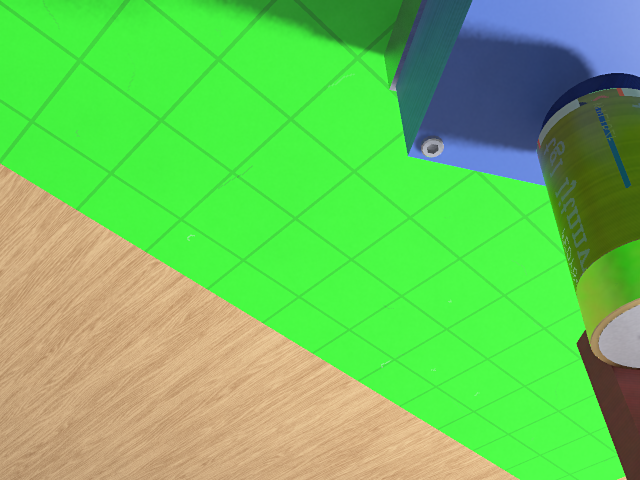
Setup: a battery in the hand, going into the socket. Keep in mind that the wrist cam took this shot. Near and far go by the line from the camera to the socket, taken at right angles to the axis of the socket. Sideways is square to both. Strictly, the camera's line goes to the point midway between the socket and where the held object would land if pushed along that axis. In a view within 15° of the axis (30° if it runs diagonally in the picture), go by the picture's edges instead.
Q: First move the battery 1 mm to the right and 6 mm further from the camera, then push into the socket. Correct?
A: Not yet. Swing the battery's tail end 6° to the right and 5° nearer to the camera, pivoting on its tip. Then make that move, and push it straight in.

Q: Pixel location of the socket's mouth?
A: (600, 126)

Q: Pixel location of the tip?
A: (600, 137)

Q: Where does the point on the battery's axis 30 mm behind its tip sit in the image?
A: (632, 221)

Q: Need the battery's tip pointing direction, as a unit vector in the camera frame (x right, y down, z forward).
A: [0.03, -0.77, 0.64]

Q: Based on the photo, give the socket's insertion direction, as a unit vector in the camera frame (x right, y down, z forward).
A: [0.00, -0.67, 0.74]

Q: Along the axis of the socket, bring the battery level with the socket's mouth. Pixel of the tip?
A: (586, 113)
